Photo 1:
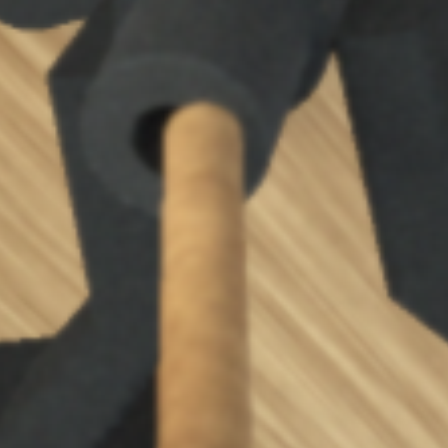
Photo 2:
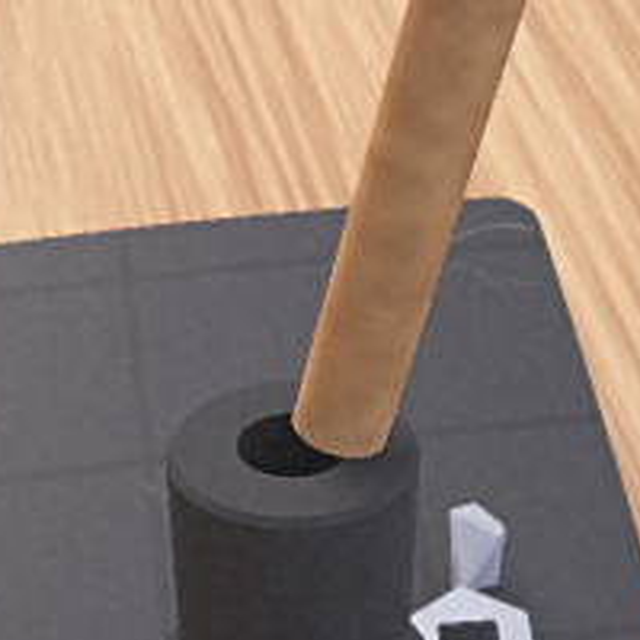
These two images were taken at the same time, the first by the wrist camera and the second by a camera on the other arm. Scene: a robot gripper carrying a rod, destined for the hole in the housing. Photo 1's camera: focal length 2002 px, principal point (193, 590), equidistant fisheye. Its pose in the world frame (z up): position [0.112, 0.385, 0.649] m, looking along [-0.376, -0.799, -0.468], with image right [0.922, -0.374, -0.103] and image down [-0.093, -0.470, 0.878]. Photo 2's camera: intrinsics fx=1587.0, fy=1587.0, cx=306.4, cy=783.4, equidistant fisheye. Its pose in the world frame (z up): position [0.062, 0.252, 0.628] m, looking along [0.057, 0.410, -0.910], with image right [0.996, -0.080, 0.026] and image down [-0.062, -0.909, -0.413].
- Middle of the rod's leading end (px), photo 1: (203, 137)
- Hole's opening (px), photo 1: (173, 142)
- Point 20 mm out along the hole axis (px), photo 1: (93, 327)
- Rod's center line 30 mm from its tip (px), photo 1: (205, 421)
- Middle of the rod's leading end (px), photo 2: (339, 428)
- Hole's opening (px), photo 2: (292, 444)
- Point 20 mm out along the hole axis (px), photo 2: (290, 62)
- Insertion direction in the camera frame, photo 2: [0.00, 0.68, 0.73]
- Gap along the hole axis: 1 mm
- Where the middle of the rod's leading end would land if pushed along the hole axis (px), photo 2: (339, 439)
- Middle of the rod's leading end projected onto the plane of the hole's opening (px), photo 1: (205, 132)

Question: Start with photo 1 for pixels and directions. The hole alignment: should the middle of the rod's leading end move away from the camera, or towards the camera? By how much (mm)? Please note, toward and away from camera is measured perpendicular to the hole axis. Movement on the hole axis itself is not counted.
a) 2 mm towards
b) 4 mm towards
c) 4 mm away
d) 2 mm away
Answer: d

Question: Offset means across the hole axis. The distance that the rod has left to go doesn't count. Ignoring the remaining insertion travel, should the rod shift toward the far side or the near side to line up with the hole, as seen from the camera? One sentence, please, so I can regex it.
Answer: It should shift toward the far side.

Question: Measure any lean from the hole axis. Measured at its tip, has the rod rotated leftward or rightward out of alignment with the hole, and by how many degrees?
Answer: Leftward, 11°

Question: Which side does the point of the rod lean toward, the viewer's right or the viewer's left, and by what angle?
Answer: The viewer's left, 11°

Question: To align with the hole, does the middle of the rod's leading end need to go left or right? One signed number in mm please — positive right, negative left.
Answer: -2

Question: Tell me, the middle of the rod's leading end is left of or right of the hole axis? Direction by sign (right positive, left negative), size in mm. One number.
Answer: 2

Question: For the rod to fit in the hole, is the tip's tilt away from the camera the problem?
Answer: Yes

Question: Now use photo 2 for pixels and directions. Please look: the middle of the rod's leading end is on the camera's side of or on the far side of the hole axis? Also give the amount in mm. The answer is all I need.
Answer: 0 mm
